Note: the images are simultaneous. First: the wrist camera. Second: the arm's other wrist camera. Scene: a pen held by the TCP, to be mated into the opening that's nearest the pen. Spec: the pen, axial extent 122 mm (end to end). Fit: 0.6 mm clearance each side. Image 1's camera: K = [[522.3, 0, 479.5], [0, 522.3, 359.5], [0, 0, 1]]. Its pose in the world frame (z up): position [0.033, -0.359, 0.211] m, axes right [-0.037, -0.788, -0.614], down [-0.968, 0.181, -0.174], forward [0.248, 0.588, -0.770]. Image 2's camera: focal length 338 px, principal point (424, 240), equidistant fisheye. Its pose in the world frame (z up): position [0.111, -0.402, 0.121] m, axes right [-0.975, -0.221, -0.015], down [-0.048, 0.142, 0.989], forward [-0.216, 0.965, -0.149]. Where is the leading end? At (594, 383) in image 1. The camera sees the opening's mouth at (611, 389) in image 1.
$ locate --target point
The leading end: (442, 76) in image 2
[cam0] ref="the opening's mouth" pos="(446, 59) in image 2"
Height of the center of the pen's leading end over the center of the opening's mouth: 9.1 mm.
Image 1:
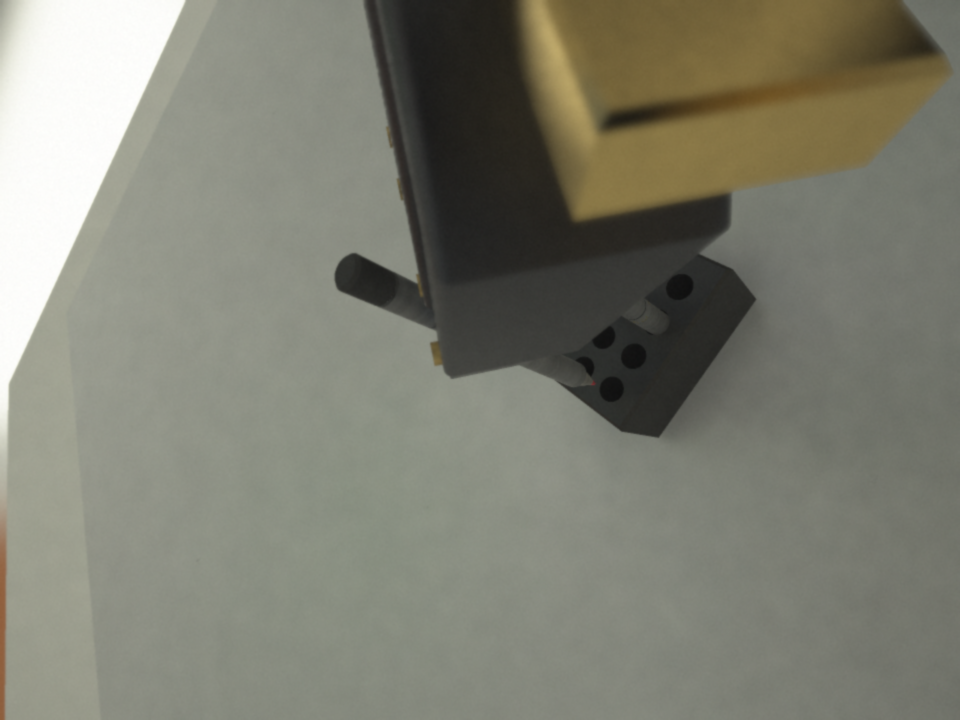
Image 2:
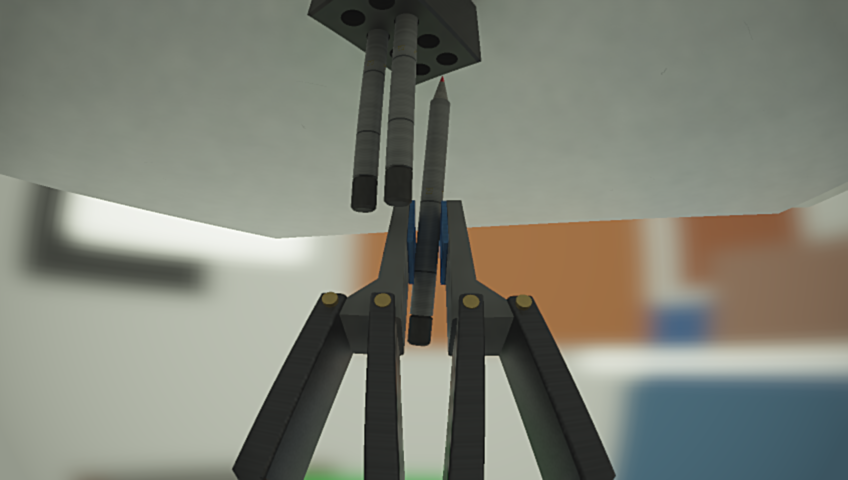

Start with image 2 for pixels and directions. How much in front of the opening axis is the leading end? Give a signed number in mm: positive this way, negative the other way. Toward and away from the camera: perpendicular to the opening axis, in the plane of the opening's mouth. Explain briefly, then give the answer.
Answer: Image 2: leading end at (442, 76), opening at (446, 59)
Image 1: leading end at (594, 383), opening at (611, 389)
Let g be the gap along the axis, d the offset away from image 2's camera, and s the offset to the right in image 2
s ≈ -2.3 mm
In image 2 it looks 8.7 mm out along the axis: 0.78 g + 0.63 d + 0.01 s = 8.7
In image 1 it looks 0.0 mm across the axis (down is positive): 0.66 d + 0.75 s = 0.0
Solving: g = 9.1 mm, d = 2.6 mm
Answer: -2.6

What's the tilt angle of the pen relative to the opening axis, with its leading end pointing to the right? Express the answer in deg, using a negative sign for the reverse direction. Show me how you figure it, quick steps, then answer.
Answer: Leading end at (442, 76)
50 mm back along its center line: (434, 171)
If it were straight, that would be at (443, 172)
The difference has a component of 8.8 px to the left
At about 2.35 px/mm, that's 8.8 / 2.35 = 3.7 mm
Its back end leans asin(3.7 / 50) = 4° that way, so its leading end points to the right
Answer: 4

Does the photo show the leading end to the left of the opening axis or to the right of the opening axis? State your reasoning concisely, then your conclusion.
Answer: Leading end at (442, 76), opening at (446, 59)
Gap along the axis ≈ 9.1 mm
Pushed straight in, it lands at (442, 62)
Its miss has a component of 4.7 px to the left
Scale that way ≈ 2.05 px/mm
Offset = 4.7 / 2.05 = 2.3 mm
Answer: Left
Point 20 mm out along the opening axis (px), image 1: (589, 382)
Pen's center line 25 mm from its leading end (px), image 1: (562, 369)
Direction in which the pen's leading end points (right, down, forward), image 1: [0.62, 0.24, 0.74]
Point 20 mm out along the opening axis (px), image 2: (447, 91)
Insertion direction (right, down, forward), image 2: [0.02, -0.99, 0.15]
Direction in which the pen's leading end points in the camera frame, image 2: [0.09, -0.98, 0.15]
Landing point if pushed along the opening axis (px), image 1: (604, 386)

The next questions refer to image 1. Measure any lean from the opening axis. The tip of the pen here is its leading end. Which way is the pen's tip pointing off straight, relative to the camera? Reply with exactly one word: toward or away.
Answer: toward
